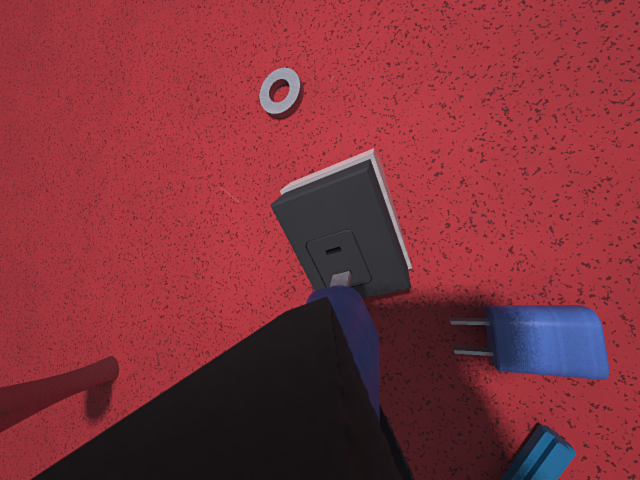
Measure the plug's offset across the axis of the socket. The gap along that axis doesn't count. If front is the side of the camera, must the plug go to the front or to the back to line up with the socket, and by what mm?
To the back, 4.5 mm.
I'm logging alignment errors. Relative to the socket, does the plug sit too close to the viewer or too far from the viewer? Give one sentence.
It sits too close to the viewer.
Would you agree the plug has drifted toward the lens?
Yes
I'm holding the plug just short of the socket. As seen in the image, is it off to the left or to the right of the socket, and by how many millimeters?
To the right, 6.0 mm
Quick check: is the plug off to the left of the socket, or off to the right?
It's off to the right.
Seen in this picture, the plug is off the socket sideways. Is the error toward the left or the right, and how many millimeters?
Toward the right, 6.0 mm
